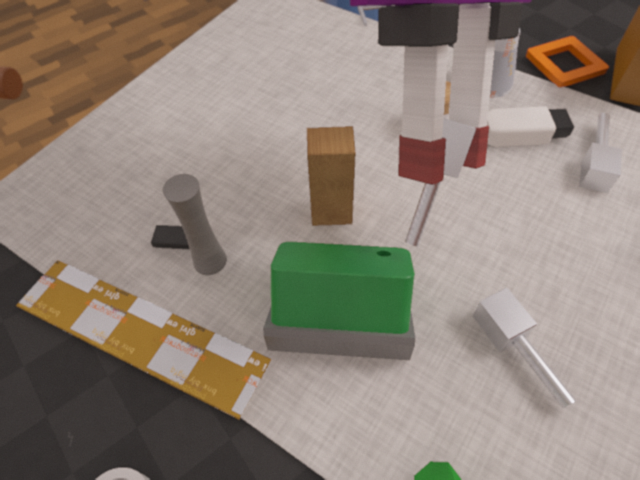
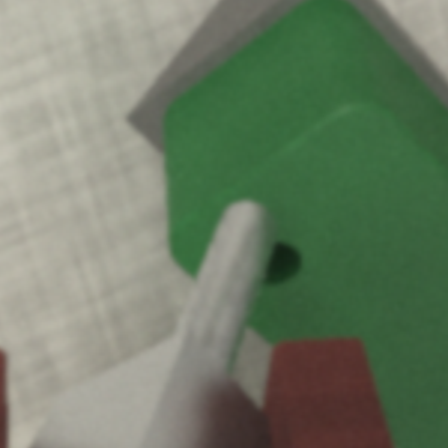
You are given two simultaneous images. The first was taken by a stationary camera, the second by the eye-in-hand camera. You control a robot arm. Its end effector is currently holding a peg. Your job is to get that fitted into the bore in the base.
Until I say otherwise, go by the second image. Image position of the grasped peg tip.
(249, 226)
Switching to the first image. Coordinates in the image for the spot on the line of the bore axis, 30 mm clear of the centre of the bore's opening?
(388, 196)
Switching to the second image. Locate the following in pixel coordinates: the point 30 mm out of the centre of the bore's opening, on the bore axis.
(297, 425)
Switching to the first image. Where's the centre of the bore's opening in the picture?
(383, 253)
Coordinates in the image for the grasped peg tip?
(411, 243)
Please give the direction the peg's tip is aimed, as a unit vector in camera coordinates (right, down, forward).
[-0.28, 0.93, 0.24]
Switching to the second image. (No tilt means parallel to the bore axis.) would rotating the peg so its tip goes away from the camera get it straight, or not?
no
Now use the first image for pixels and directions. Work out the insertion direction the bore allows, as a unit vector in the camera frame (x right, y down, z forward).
[-0.02, 0.93, 0.38]
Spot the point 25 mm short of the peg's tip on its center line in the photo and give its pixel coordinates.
(428, 195)
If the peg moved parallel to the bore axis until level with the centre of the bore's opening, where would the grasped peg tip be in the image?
(410, 259)
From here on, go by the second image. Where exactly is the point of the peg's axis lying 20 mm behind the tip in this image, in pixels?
(214, 322)
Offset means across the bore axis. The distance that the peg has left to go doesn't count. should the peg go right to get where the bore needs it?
yes
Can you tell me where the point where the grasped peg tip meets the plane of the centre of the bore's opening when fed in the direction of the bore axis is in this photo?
(243, 187)
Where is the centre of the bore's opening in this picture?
(273, 263)
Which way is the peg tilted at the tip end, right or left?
Right
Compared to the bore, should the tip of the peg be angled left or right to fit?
Left.
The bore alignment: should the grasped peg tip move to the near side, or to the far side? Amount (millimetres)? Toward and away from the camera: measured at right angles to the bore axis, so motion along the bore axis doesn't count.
far side, 13.6 mm
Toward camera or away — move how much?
13.6 mm away from the camera.
